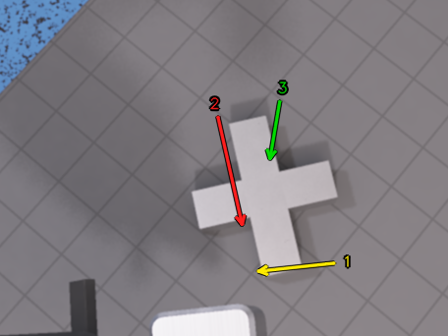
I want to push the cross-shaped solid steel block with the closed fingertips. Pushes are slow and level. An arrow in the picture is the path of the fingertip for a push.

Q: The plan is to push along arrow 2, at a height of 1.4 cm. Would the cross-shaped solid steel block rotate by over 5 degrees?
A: Yes.
